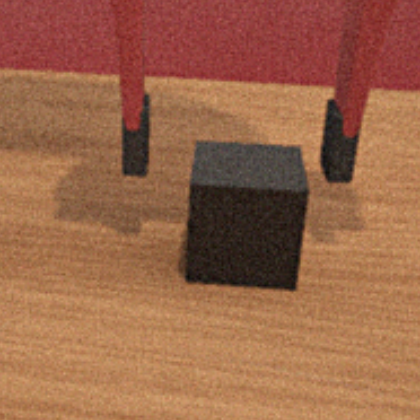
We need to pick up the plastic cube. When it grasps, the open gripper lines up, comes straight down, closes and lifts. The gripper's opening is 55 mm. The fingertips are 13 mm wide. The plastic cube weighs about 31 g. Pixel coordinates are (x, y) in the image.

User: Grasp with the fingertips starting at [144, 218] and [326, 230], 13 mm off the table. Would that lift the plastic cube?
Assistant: Yes
